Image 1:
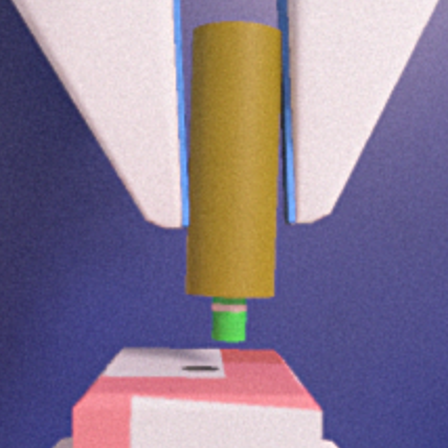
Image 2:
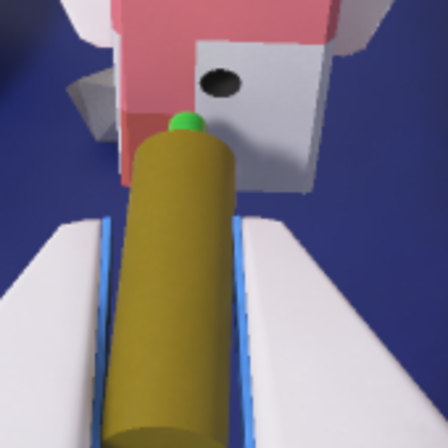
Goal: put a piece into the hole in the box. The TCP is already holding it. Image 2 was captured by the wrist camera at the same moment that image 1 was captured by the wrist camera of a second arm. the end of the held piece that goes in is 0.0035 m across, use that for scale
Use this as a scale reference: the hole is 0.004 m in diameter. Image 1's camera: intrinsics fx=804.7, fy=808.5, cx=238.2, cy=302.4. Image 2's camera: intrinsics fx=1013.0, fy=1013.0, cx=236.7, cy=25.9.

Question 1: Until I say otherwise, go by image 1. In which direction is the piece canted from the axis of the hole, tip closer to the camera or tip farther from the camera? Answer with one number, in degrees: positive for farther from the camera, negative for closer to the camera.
0.0
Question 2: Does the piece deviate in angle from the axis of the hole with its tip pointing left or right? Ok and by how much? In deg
Left, 0.6°
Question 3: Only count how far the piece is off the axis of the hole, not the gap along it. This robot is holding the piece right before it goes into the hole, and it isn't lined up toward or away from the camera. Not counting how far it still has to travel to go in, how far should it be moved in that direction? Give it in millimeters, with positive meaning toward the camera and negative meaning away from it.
+2.8 mm
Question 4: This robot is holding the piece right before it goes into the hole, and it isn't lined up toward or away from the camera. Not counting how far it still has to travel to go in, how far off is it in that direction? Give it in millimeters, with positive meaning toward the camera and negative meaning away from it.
-2.8 mm
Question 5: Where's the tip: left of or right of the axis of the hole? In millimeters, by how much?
Right, 2.9 mm
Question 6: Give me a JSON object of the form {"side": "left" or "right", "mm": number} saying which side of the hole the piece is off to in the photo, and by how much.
{"side": "right", "mm": 2.9}
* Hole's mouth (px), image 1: [200, 368]
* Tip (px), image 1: [228, 339]
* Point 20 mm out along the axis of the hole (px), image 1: [203, 170]
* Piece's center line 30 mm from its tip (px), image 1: [237, 49]
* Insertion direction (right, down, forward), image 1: [-0.02, 1.00, 0.06]
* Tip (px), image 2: [188, 123]
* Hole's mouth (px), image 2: [220, 83]
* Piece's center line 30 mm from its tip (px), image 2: [164, 435]
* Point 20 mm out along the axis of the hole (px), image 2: [214, 265]
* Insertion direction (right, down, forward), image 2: [0.01, -0.69, 0.73]
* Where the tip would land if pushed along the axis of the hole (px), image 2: [189, 102]
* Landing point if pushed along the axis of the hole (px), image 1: [227, 365]
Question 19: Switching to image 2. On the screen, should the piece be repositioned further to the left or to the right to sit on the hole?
It should be repositioned further to the right.
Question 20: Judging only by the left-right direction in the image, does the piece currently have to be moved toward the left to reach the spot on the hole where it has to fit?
No
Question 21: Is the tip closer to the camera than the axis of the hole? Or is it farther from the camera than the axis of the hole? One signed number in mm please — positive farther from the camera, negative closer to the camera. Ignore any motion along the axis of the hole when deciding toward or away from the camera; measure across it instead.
2.8
